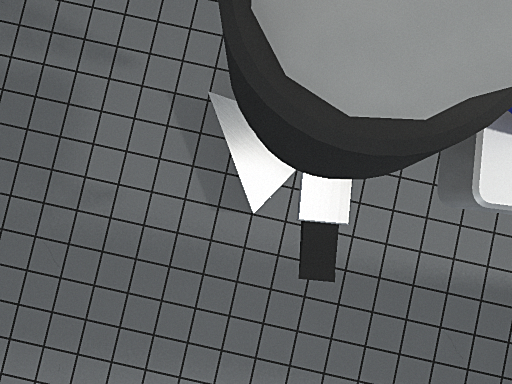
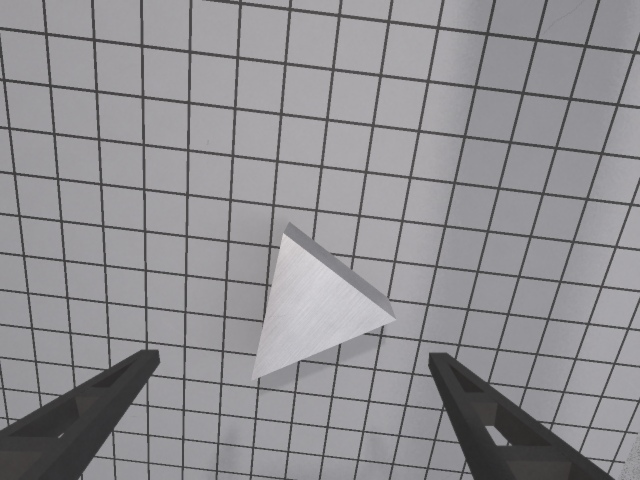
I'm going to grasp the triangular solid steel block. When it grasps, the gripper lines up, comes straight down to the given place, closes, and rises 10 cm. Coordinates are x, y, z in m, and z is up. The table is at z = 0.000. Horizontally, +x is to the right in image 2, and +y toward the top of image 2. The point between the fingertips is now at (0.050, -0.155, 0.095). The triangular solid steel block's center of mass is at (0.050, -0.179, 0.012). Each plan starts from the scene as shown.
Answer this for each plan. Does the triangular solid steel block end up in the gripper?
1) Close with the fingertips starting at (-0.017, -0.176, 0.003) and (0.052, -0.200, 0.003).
No
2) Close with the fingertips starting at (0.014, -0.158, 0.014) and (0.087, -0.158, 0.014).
No
